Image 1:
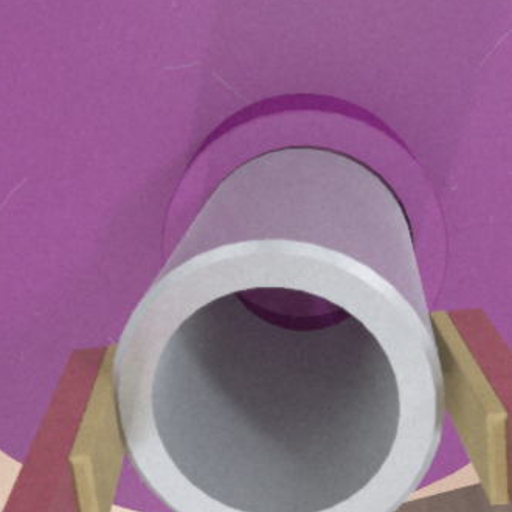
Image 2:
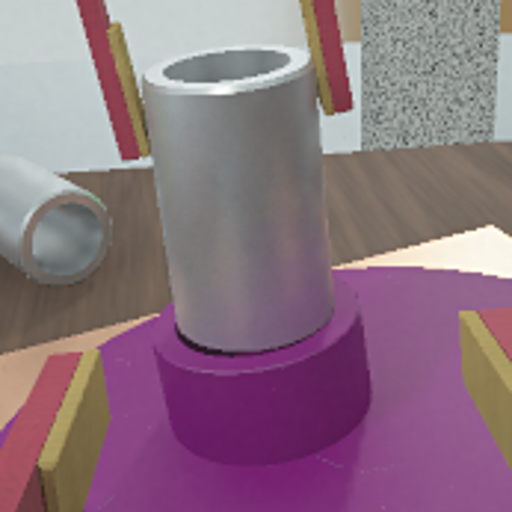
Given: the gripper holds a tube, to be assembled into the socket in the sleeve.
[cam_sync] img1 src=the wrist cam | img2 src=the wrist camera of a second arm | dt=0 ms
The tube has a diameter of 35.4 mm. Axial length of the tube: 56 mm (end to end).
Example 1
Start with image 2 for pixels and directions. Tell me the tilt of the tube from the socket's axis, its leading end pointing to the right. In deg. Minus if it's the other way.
-3

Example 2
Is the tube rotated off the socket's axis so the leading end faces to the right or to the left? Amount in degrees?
3° left

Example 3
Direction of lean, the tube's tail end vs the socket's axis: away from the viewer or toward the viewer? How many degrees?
1° toward

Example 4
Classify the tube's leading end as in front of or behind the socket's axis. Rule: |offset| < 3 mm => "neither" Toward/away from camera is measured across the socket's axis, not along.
neither
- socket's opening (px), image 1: (303, 253)
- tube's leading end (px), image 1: (301, 255)
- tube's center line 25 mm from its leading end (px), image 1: (292, 307)
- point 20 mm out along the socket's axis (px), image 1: (304, 293)
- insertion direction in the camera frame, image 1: [0.05, -0.23, 0.97]
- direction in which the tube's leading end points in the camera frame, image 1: [0.10, -0.22, 0.97]
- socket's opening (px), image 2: (254, 313)
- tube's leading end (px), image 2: (255, 308)
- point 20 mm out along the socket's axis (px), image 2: (239, 232)
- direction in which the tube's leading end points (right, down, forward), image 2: [0.10, 0.92, 0.37]
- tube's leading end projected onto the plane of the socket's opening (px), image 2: (255, 313)
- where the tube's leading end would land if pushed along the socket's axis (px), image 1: (301, 253)

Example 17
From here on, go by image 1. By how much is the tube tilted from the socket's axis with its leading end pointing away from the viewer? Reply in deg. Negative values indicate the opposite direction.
+1
